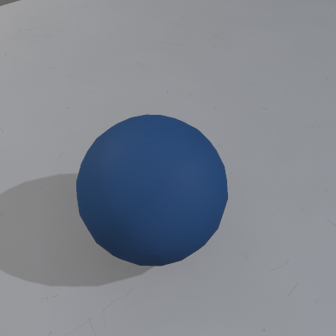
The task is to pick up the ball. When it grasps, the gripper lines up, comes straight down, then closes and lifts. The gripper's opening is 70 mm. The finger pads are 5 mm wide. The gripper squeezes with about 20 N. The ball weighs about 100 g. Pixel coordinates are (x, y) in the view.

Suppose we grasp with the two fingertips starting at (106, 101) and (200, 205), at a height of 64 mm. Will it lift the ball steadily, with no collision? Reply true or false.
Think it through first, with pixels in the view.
Way in: clear.
The fingers overlap it by 5 mm from their tips.
They meet a corner or a slope.
That's too steep for friction to hold.
Answer: false
